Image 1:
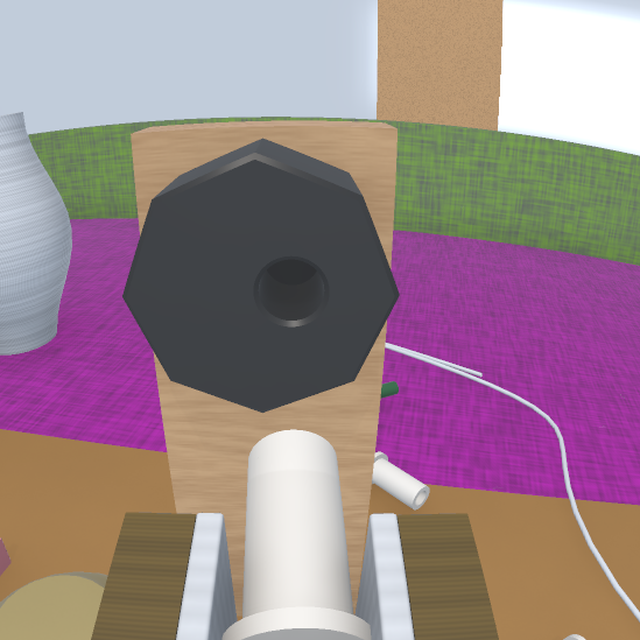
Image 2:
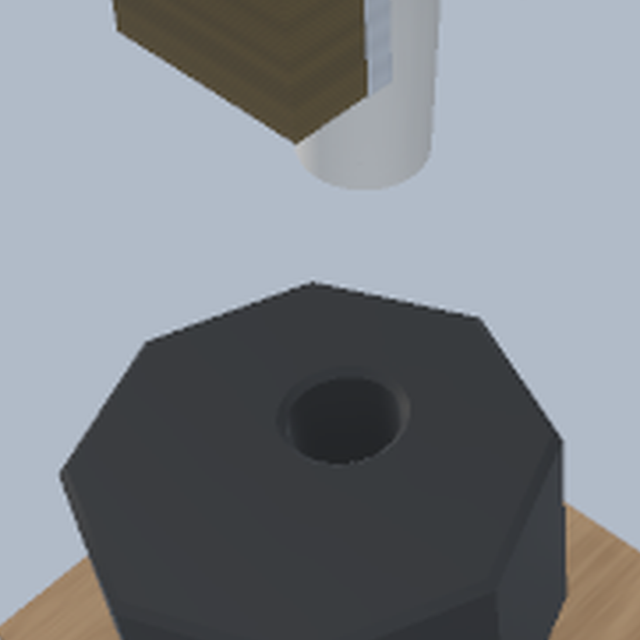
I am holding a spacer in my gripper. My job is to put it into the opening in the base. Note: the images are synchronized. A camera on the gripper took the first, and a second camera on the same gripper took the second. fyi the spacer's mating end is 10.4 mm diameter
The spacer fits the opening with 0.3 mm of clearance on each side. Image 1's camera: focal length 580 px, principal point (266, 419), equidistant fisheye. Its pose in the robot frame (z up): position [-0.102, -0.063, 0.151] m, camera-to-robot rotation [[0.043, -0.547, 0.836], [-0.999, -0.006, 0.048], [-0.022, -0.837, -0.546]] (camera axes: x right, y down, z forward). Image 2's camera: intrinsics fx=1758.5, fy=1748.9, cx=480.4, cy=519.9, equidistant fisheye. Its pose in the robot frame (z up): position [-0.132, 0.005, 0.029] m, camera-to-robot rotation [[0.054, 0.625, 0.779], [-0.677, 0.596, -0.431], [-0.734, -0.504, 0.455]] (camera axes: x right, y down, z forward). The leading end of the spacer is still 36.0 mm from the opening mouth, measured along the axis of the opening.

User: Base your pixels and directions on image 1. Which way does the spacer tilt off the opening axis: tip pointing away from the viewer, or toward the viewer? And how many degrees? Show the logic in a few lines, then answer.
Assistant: If it were straight, the spacer would be seen about 37° from end-on
It's seen about 45° from end-on
Its tail end leans 45 - 37 = 8° away from the viewer, so its tip points toward the viewer
Answer: 8° toward
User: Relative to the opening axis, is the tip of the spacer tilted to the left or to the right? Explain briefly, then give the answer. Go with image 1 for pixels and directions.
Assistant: Tip at (292, 462)
20 mm back along its center line: (297, 611)
If it were straight, that would be at (290, 596)
The difference has a component of 7.8 px to the right
At about 10.82 px/mm, that's 7.8 / 10.82 = 0.7 mm
Its tail end leans asin(0.7 / 20) = 2° that way, so its tip points to the left
Answer: Left
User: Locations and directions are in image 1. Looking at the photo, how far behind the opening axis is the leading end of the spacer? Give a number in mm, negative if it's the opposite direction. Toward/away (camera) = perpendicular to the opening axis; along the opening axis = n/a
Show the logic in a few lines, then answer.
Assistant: Image 1: tip at (292, 462), opening at (291, 292)
Image 2: tip at (363, 143), opening at (343, 414)
Let g be the gap along the axis, d the offset away from image 1's camera, and s the offset to the right in image 1
s ≈ 0.5 mm
In image 1 it looks 19.7 mm out along the axis: 0.35 g + 0.94 d - 0.01 s = 19.7
In image 2 it looks 20.3 mm out along the axis: 0.68 g - 0.59 d + 0.44 s = 20.3
Solving: g = 36.1 mm, d = 7.5 mm
Answer: +7.5
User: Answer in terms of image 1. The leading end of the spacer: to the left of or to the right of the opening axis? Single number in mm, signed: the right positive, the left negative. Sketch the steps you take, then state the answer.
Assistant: Tip at (292, 462), opening at (291, 292)
Gap along the axis ≈ 36.0 mm
Pushed straight in, it lands at (293, 333)
Its miss has a component of 2.9 px to the right
Scale that way ≈ 5.98 px/mm
Offset = 2.9 / 5.98 = 0.5 mm
Answer: +0.5
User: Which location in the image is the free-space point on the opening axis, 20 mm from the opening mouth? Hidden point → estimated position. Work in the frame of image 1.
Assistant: (290, 344)
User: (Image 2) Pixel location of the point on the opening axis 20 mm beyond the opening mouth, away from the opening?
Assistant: (316, 257)
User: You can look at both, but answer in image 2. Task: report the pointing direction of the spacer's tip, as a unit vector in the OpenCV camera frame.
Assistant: [-0.07, 0.57, 0.82]
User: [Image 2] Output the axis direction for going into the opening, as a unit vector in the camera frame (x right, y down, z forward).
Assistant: [0.05, 0.62, 0.78]
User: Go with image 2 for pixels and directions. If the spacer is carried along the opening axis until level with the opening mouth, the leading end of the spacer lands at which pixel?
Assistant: (403, 450)
